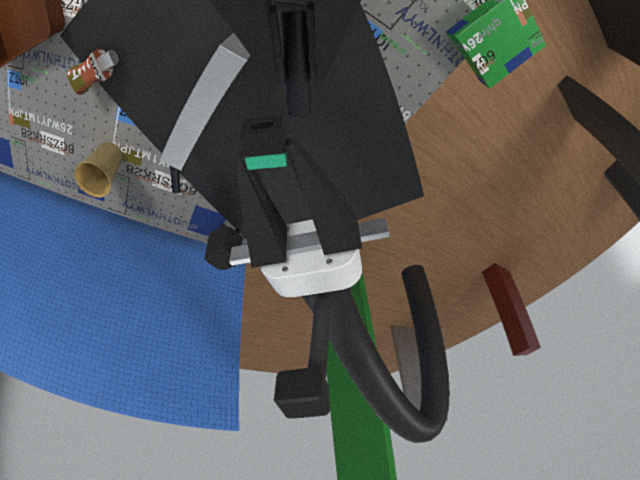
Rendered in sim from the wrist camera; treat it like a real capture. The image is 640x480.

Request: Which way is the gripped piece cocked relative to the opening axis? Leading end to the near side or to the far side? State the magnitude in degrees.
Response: near side, 2°
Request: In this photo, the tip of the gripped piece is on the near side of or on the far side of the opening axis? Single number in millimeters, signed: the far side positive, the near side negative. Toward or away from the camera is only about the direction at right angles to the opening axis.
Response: -20
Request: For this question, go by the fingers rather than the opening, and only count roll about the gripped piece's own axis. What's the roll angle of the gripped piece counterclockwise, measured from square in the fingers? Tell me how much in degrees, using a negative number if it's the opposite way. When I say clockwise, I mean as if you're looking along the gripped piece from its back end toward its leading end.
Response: -22
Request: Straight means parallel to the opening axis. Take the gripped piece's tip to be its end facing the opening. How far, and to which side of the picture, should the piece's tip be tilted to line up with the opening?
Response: 2° to the right
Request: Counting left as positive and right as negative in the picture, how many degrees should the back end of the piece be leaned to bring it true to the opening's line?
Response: 2°
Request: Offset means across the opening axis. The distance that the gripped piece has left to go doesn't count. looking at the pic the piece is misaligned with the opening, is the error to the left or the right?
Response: to the right
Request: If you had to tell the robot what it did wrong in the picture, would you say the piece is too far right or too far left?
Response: I'd say it's too far right.
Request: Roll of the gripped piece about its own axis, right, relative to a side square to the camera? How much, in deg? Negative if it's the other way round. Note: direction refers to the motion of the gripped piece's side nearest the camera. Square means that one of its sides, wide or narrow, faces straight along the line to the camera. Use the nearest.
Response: -24
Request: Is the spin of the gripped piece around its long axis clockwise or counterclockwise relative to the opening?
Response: clockwise
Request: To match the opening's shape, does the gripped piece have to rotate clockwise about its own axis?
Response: no
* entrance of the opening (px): x=262, y=124
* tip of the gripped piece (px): x=299, y=114
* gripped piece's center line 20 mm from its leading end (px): x=297, y=74
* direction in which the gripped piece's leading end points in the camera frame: [0.01, 0.66, 0.75]
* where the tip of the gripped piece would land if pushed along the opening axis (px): x=301, y=136
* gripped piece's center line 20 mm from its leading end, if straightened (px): x=296, y=74
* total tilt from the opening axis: 3°
